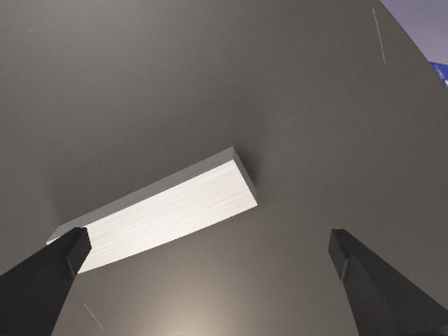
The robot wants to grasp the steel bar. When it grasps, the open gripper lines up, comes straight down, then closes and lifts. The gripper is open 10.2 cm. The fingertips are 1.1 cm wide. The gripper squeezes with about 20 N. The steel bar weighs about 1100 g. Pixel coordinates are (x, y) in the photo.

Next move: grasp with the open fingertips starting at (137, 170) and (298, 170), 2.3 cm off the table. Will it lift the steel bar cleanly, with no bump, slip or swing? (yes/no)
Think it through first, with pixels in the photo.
Way in: clear.
The fingers overlap it by 0.2 cm from their tips.
They meet a corner or a slope.
That's too steep for friction to hold.
Answer: no
